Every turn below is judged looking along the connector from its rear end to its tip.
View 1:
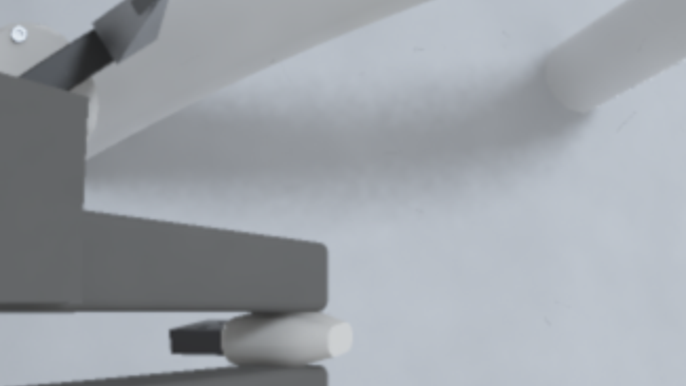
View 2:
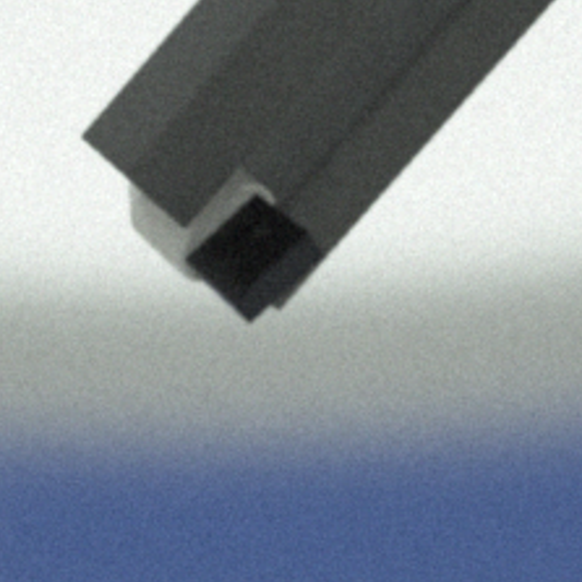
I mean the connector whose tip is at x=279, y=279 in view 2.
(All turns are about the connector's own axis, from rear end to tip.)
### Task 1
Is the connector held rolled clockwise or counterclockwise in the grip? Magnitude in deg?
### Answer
8 deg counterclockwise
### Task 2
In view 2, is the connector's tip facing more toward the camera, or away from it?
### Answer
toward
